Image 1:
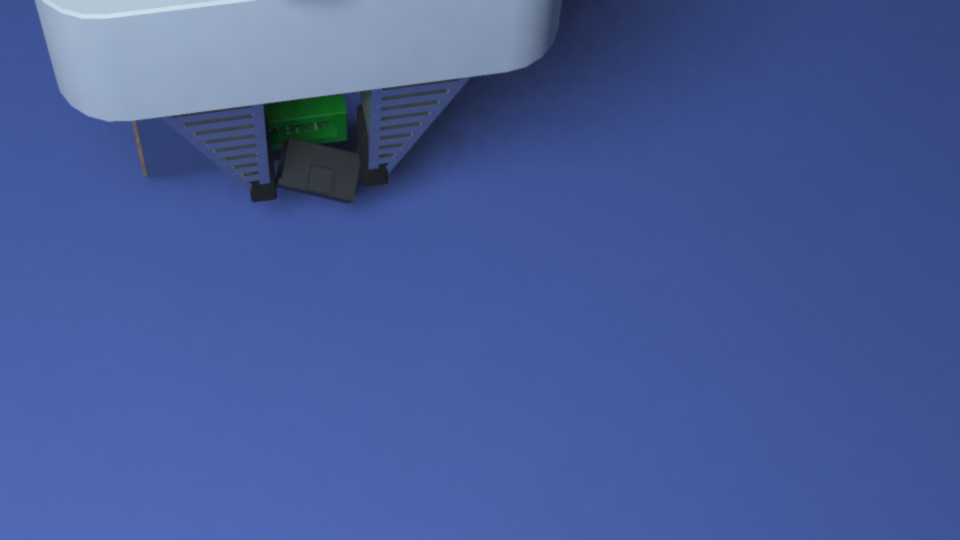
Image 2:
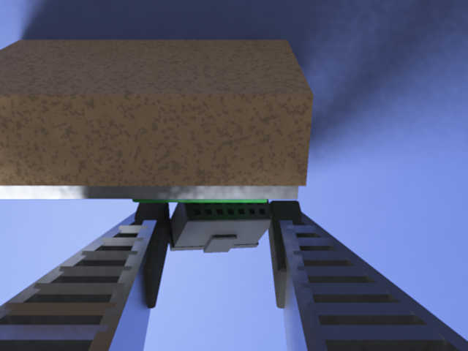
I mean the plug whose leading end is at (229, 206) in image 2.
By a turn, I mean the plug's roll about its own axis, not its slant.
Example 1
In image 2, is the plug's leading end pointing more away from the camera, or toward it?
toward

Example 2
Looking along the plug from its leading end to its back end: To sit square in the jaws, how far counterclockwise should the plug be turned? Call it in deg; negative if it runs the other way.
-13
